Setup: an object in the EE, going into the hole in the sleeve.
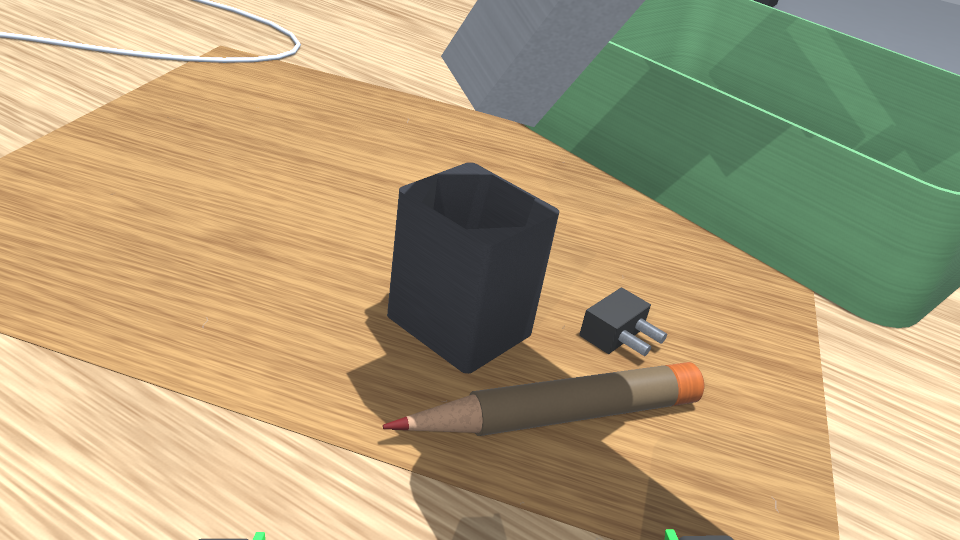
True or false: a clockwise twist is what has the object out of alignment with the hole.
True

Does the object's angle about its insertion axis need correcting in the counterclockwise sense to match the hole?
Yes.

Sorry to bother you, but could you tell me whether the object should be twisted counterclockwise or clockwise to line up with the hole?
Counterclockwise

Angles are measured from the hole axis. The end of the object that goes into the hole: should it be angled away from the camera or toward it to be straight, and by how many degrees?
Toward the camera, 21°

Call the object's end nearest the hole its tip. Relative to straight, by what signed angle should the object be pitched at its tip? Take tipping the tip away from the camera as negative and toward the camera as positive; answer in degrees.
+21°

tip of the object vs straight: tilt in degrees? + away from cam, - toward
+21°

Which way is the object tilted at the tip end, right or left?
Left

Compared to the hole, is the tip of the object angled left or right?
Left.
